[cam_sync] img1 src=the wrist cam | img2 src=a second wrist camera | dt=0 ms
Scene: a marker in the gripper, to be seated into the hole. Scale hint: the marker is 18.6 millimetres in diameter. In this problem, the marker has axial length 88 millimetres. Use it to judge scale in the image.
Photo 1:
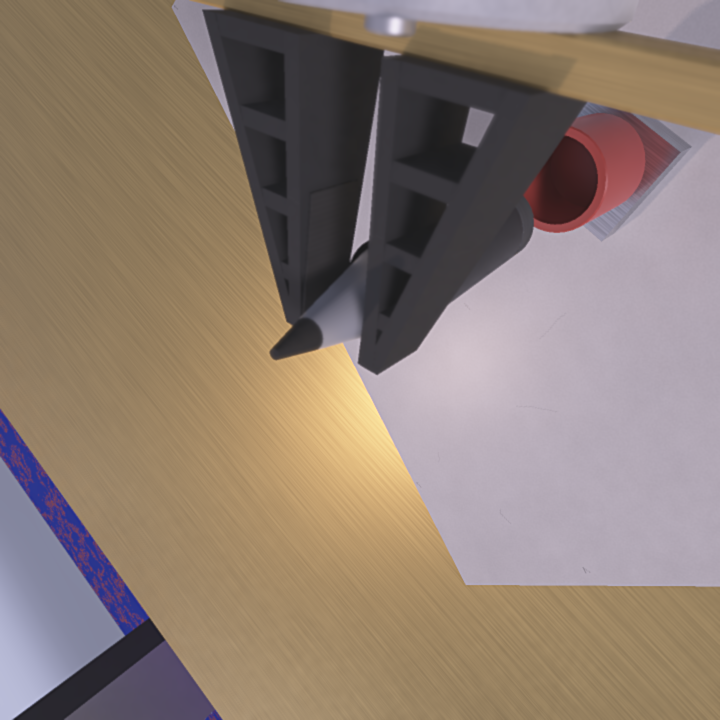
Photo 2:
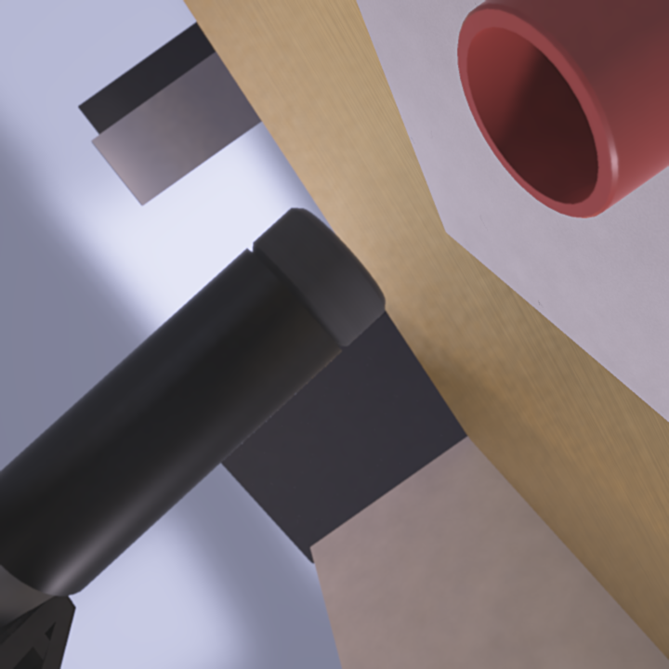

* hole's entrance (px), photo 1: [554, 180]
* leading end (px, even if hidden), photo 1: [499, 221]
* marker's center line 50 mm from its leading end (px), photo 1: [401, 279]
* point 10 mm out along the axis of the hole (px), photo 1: [537, 187]
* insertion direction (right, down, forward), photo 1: [0.65, -0.37, 0.67]
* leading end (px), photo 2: [343, 256]
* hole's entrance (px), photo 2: [527, 121]
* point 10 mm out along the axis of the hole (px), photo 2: [461, 168]
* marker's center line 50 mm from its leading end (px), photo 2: [63, 511]
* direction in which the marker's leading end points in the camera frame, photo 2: [0.74, -0.68, 0.04]
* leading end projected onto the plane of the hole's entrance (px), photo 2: [513, 135]
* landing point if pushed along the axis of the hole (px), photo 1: [548, 199]

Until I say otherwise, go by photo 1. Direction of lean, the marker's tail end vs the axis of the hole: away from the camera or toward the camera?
toward

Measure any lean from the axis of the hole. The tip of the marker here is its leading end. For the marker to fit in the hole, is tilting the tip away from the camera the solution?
No

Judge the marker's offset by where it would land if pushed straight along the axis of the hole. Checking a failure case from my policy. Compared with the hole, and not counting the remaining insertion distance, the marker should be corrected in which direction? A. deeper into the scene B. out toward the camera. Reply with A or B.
B

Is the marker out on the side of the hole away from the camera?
Yes

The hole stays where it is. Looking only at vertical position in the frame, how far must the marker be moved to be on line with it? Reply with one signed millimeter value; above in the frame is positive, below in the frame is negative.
+4.1 mm

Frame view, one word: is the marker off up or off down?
down

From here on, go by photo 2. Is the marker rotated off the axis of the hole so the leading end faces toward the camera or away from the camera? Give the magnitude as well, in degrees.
away, 3.2°

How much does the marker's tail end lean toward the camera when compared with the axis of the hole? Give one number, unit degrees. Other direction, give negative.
3.2
